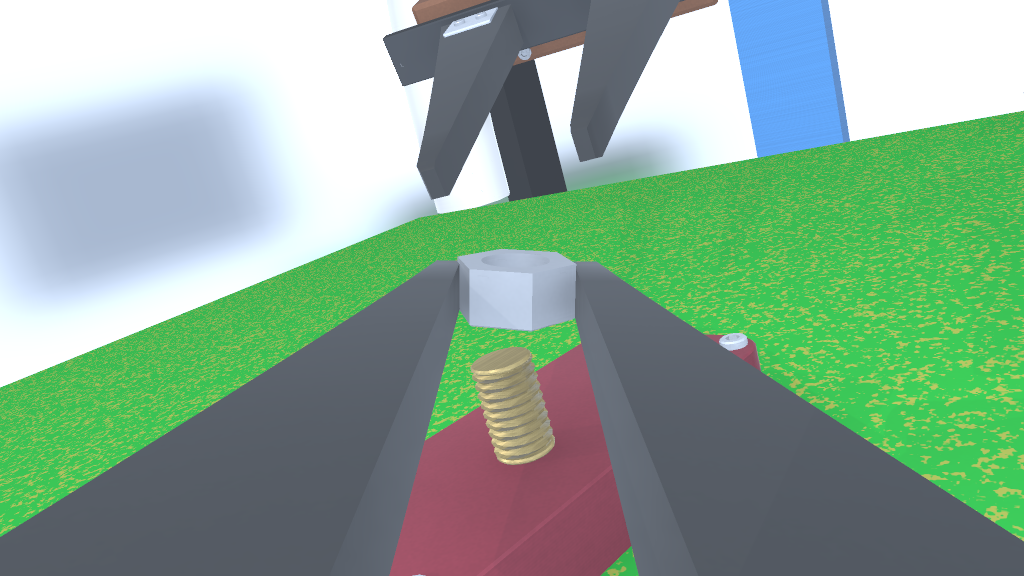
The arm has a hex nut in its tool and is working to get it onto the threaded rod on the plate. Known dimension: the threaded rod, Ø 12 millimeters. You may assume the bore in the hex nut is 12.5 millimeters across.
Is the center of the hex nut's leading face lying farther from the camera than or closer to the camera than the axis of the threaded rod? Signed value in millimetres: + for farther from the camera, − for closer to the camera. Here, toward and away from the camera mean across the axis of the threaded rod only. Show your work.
Leading end at (515, 314), threaded rod at (499, 358)
Gap along the axis ≈ 7.0 mm
Pushed straight on, it lands at (525, 349)
Its miss has a component of 1.7 px farther from the camera
Scale that way ≈ 1.69 px/mm
Offset = 1.7 / 1.69 = 1.0 mm
=> 1.0

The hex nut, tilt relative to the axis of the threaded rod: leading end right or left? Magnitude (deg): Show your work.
Leading end at (515, 314)
10 mm back along its center line: (515, 261)
If it were straight, that would be at (500, 263)
The difference has a component of 14.6 px right
At about 5.53 px/mm, that's 14.6 / 5.53 = 2.6 mm
Its back end leans asin(2.6 / 10) = 15° that way, so its leading end points left
=> Left, 15°

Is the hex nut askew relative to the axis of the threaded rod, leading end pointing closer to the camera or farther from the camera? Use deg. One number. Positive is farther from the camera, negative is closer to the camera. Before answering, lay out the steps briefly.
Leading end at (515, 314)
10 mm back along its center line: (515, 261)
If it were straight, that would be at (500, 263)
The difference has a component of 0.3 px closer to the camera
At about 1.09 px/mm, that's 0.3 / 1.09 = 0.3 mm
Its back end leans asin(0.3 / 10) = 2° that way, so its leading end points farther from the camera
=> 2
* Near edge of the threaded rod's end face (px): (502, 368)
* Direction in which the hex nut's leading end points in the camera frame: [-0.01, 0.97, 0.24]
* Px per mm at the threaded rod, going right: 5.4
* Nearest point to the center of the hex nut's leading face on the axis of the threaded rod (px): (489, 323)
